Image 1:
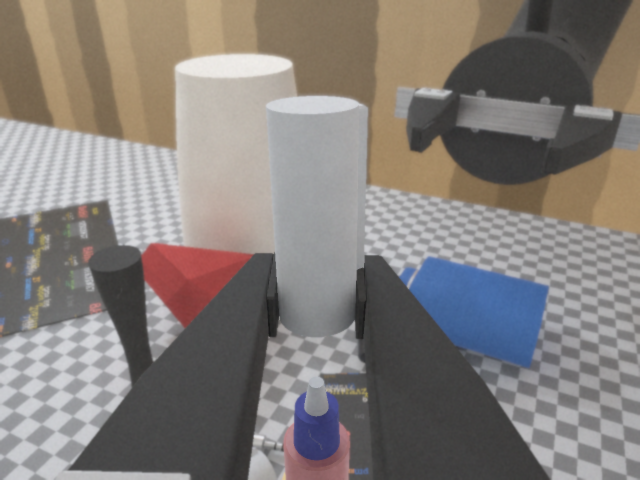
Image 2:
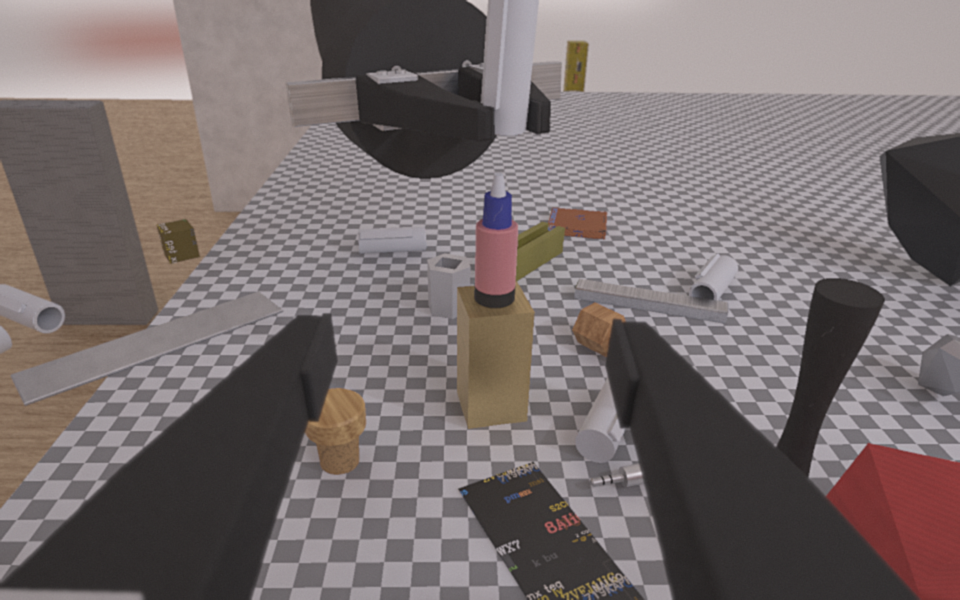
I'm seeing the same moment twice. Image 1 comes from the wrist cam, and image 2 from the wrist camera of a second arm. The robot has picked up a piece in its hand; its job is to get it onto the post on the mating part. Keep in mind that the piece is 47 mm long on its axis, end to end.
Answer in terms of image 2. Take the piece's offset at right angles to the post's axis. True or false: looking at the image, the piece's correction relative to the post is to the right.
False
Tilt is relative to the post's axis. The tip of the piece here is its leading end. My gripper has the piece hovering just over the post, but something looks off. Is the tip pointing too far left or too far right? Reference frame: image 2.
Too far left.
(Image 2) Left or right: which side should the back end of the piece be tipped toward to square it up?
Left
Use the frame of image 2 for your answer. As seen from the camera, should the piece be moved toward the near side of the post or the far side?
far
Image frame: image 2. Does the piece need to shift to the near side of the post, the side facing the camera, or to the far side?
far
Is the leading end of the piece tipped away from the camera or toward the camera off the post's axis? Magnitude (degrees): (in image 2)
Away, 3°
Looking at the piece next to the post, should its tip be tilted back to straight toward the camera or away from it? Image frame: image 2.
Its tip should be tilted back toward the camera.
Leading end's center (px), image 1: [317, 315]
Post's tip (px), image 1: [316, 382]
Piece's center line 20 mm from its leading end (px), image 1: [315, 234]
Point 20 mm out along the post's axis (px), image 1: [315, 316]
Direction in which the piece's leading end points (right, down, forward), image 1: [0.02, 0.90, 0.44]
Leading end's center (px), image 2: [502, 128]
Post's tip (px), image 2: [498, 174]
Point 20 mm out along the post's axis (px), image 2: [500, 122]
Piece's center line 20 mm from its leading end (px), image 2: [507, 73]
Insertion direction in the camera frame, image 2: [-0.01, 0.87, 0.49]
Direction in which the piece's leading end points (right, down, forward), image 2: [-0.06, 0.84, 0.54]
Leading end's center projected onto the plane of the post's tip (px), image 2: [500, 176]
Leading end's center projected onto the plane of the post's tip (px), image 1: [317, 375]
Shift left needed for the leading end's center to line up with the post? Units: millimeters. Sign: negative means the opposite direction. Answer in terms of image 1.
0.4
